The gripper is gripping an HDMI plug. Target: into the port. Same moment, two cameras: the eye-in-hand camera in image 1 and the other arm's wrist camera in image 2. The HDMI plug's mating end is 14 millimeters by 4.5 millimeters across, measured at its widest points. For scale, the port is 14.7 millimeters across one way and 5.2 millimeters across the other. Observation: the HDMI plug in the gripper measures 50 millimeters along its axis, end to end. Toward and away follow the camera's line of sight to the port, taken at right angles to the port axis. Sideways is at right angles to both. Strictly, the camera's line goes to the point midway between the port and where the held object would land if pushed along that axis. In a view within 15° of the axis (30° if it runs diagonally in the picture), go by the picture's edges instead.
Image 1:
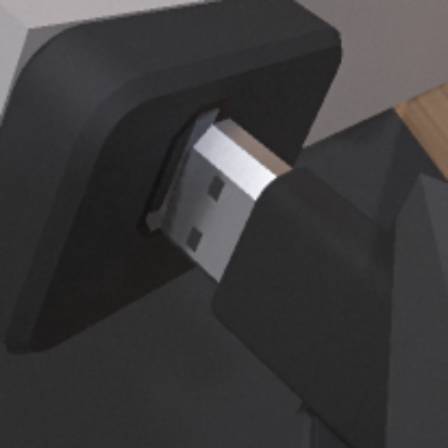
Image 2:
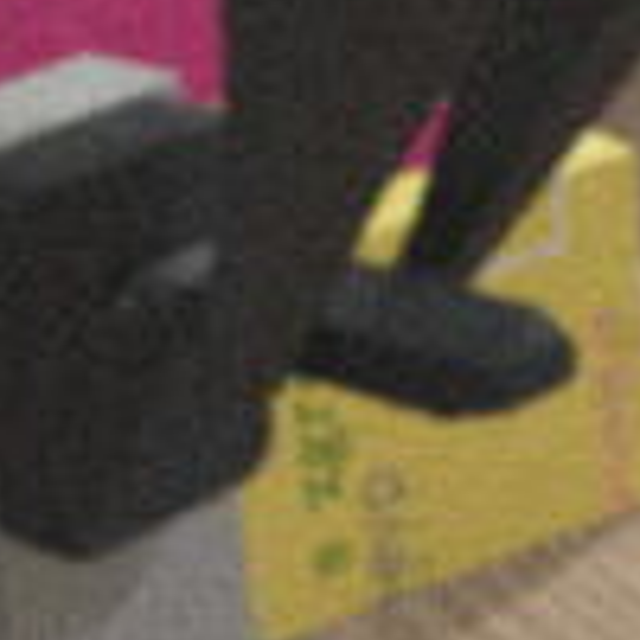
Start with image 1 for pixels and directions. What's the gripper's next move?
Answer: It's lined up and straight, so slide it straight in.
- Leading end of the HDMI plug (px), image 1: [189, 179]
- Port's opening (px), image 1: [178, 172]
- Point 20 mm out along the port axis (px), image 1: [331, 306]
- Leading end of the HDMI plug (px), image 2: [179, 273]
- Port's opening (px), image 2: [169, 271]
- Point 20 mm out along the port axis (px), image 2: [303, 310]
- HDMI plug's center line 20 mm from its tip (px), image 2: [315, 312]
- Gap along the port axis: 1 mm
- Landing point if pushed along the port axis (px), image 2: [170, 271]
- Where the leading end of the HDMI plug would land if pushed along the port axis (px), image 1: [179, 171]
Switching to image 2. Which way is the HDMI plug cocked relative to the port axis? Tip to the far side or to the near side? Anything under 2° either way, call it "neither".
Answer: neither
